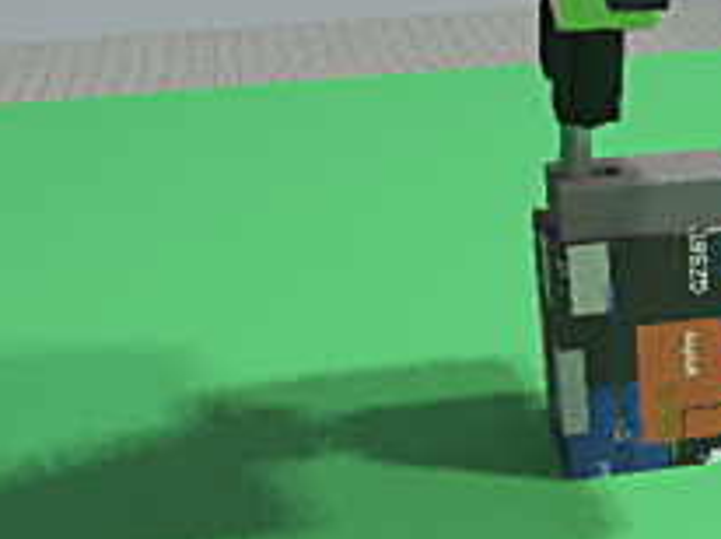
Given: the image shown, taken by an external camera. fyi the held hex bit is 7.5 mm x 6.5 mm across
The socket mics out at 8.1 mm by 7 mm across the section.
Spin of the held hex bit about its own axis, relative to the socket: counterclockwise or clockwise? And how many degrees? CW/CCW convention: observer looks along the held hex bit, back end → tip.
Hard to tell from this view: probably between 0° and 44° counterclockwise. I'd look again from closer, or from another side.
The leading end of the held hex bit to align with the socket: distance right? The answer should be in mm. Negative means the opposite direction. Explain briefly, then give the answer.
Tip at (575, 168), socket at (602, 172)
Gap along the axis ≈ 1.2 mm
Pushed straight in, it lands at (575, 174)
Its miss has a component of 26.8 px left
Scale that way ≈ 4.92 px/mm
Offset = 26.8 / 4.92 = 5.4 mm
Answer: 5.4
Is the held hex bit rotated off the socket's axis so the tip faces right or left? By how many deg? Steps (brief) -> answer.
Tip at (575, 168)
10 mm back along its center line: (576, 127)
If it were straight, that would be at (571, 120)
The difference has a component of 4.3 px right
At about 5.01 px/mm, that's 4.3 / 5.01 = 0.9 mm
Its back end leans asin(0.9 / 10) = 5° that way, so its tip points left
Answer: left, 5°
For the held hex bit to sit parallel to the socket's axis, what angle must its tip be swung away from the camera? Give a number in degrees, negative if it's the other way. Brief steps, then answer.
If it were straight, the held hex bit would be seen about 74° from end-on
It's seen about 56° from end-on
Its back end leans 74 - 56 = 18° closer to the camera, so its tip points farther from the camera
Answer: -18
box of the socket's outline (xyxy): [583, 166, 620, 177]
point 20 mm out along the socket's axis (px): (595, 74)
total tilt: 20°
